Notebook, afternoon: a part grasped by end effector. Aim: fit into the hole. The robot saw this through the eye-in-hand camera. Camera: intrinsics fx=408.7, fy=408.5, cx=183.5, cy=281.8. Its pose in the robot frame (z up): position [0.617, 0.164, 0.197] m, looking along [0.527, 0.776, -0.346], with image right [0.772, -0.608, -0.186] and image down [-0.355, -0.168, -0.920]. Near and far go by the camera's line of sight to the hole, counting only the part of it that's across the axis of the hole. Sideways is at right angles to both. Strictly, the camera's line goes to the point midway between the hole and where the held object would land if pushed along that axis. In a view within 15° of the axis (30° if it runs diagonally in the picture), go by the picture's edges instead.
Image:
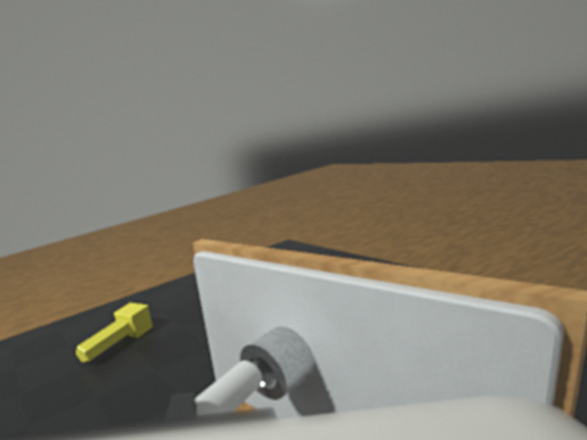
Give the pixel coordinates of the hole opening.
(261, 372)
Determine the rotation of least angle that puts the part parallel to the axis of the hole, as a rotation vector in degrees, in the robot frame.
[0, -4, -12]
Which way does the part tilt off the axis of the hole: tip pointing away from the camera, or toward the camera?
Away
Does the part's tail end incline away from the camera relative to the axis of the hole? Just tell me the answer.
No
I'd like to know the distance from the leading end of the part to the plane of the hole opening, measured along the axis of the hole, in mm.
6.3 mm
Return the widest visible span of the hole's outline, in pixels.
32 px
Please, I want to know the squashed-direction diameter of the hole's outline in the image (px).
17 px
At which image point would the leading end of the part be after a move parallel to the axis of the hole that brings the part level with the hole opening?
(262, 365)
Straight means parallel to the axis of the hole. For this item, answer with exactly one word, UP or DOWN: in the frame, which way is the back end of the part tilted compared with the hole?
DOWN
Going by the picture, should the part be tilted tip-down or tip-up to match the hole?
tip-down
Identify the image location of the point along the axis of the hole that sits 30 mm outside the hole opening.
(193, 420)
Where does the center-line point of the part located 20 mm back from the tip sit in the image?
(211, 408)
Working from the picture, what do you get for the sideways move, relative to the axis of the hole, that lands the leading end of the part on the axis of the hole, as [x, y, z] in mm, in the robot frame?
[0.0, 0.6, -2.8]
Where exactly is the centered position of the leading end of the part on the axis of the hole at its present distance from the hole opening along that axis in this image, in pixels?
(248, 381)
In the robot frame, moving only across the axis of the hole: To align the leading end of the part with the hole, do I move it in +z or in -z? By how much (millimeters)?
-z, 2.8 mm
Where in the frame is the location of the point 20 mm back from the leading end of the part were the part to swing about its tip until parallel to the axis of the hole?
(202, 407)
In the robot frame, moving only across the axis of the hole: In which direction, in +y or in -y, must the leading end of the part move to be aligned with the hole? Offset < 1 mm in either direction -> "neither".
neither
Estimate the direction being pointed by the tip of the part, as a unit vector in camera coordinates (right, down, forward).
[0.64, -0.32, 0.70]
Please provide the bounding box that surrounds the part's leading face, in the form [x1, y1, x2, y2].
[236, 361, 262, 388]
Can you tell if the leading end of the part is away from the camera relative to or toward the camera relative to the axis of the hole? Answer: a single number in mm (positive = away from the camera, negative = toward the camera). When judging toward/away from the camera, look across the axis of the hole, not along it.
-2.3
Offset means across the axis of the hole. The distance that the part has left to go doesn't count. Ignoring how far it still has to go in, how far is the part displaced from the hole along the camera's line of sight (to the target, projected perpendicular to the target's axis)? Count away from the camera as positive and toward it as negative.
-2.3 mm
